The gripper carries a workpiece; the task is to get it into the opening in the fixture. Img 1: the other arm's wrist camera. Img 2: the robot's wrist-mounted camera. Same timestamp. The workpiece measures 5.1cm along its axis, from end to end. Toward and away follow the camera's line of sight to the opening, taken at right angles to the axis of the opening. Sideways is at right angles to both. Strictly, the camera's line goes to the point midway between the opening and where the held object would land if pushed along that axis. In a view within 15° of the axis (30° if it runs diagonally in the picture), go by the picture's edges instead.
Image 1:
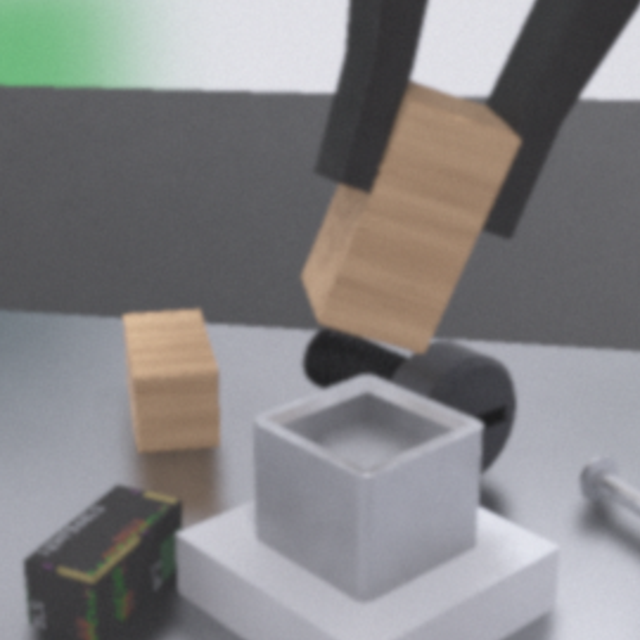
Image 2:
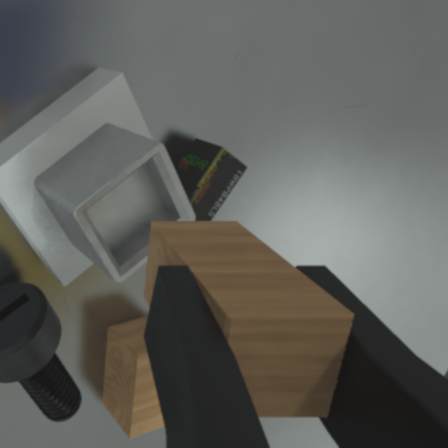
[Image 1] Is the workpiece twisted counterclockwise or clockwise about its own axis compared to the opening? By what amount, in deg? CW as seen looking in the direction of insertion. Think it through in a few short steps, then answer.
Across its leading end, its midline runs from (311, 302) to (407, 331)
Matched to the opening, that would run from (323, 316) to (393, 317)
So it's rolled about 33° clockwise
Answer: Clockwise, 33 degrees
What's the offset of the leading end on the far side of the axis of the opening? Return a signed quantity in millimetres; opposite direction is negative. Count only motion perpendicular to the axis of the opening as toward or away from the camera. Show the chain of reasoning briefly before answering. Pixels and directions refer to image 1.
Image 1: leading end at (359, 316), opening at (366, 420)
Image 2: leading end at (187, 258), opening at (139, 216)
Let g be the gap along the axis, d the offset away from image 1's camera, and s the offset to the right in image 1
s ≈ -1.8 mm
In image 1 it looks 22.6 mm out along the axis: 0.9 g + 0.44 d = 22.6
In image 2 it looks 2.9 mm across the axis (down is positive): 0.93 d + 0.38 s = 2.9
Solving: g = 23.2 mm, d = 3.9 mm
Answer: +3.9
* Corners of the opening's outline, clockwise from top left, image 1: (277, 418), (367, 383), (457, 422), (365, 462)
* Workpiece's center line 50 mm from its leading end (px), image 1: (450, 106)
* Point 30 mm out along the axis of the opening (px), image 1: (368, 294)
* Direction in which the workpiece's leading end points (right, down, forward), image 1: [-0.34, 0.88, 0.33]
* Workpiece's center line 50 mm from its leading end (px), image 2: (279, 368)
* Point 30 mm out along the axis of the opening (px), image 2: (203, 257)
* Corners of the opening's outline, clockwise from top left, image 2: (89, 213), (156, 159), (184, 219), (122, 269)
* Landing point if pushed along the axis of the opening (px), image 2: (140, 227)
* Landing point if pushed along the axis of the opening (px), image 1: (358, 412)
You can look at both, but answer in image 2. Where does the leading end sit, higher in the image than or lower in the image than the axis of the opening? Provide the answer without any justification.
Lower
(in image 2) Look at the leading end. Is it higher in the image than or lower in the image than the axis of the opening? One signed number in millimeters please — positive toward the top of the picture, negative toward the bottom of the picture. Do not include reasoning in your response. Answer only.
-2.9
